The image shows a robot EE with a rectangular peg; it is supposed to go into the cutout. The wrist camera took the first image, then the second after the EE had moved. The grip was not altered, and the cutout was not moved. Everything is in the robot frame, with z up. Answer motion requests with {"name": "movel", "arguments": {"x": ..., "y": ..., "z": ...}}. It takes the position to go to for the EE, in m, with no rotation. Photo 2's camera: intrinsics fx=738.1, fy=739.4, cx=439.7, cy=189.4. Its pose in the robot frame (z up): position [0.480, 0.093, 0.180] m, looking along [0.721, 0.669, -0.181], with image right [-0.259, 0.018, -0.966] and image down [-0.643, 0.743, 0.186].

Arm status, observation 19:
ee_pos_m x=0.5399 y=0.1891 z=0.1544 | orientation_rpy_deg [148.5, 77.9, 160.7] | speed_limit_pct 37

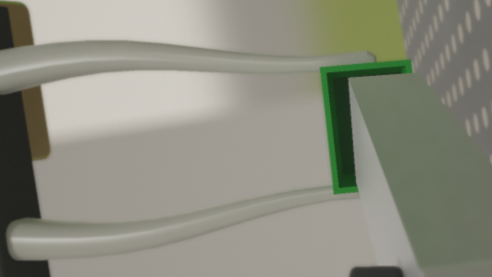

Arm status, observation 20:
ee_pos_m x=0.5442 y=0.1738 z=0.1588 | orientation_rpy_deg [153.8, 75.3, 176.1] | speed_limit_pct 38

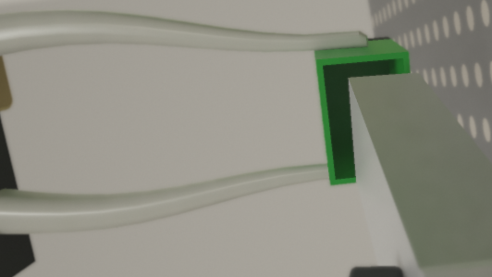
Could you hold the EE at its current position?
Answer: {"name": "movel", "arguments": {"x": 0.5442, "y": 0.1738, "z": 0.1588}}
